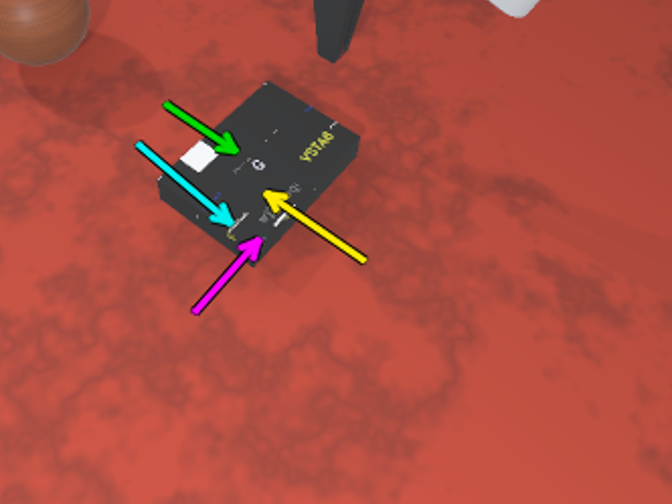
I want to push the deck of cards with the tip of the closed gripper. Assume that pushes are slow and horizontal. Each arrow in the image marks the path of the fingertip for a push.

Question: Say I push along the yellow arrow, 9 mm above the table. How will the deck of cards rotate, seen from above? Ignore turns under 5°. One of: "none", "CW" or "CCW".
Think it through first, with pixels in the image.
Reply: The push goes from (363, 260) to (267, 194).
In the image, it goes mostly left.
The center of mass is at (261, 167).
The push's line passes below the center of mass.
Pushing left, below the center of mass, turns it clockwise.
Answer: CW
